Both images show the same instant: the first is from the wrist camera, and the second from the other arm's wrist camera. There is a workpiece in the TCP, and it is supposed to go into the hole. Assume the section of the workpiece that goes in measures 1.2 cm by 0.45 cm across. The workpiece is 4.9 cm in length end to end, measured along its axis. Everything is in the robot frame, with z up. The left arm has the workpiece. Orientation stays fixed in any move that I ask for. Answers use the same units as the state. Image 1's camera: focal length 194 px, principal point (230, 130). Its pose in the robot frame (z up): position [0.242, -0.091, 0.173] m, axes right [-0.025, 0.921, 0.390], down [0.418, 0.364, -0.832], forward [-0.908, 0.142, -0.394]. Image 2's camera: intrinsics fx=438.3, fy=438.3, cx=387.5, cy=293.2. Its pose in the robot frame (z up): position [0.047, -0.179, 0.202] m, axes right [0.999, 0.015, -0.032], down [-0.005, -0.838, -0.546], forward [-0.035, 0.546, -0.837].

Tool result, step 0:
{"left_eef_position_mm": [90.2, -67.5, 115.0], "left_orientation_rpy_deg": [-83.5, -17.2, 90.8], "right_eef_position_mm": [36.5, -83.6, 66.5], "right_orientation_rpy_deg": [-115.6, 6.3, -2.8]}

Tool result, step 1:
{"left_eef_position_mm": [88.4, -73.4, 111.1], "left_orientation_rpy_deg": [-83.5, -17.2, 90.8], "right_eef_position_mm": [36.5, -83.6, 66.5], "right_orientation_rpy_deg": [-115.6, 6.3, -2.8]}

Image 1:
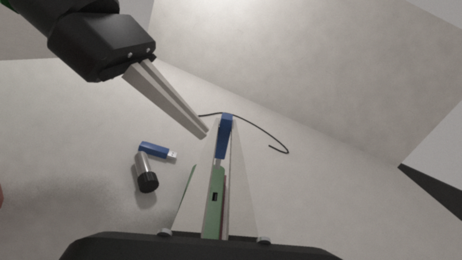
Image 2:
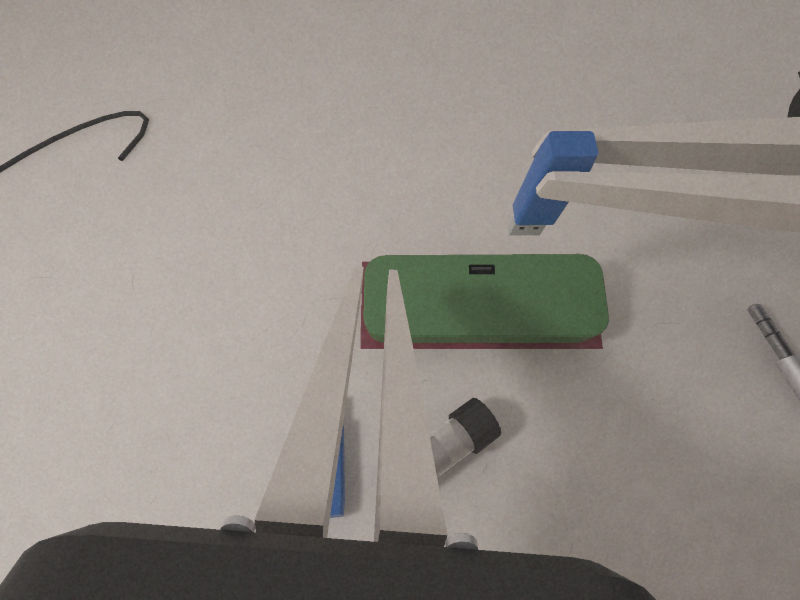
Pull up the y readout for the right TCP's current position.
-83.6 mm
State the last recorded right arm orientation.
[-115.6, 6.3, -2.8]
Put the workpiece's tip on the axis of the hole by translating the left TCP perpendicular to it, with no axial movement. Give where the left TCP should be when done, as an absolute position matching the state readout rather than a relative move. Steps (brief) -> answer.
Now at [88.4, -73.4, 111.1]
Move by [-8.4, 0.0, 0.0]
x: 88.4 - 8.4 = 80.0
y: -73.4 + 0.0 = -73.4
z: 111.1 + 0.0 = 111.1
Answer: [80.0, -73.4, 111.1]
